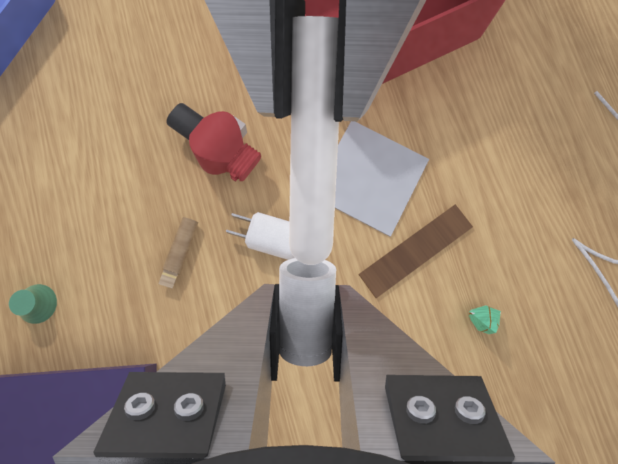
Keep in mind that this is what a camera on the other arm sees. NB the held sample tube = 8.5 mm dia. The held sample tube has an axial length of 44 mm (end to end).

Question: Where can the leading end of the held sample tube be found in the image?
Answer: (310, 262)

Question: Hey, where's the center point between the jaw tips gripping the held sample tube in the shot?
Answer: (316, 115)

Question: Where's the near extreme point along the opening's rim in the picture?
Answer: (307, 277)

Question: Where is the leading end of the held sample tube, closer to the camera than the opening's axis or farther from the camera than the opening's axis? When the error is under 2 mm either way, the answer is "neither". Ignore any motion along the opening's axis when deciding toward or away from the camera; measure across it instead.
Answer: closer

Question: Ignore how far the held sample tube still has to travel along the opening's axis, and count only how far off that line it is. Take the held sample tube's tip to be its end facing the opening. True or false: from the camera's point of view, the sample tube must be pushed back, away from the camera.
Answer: True

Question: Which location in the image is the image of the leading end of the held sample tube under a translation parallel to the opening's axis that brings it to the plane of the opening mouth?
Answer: (308, 312)

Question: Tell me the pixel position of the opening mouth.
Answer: (307, 268)

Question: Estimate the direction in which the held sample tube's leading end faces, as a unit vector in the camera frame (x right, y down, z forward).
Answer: [-0.03, 0.94, 0.34]

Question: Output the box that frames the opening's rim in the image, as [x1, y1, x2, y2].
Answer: [286, 259, 329, 277]

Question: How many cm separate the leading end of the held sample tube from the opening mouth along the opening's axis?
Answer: 1.11 cm
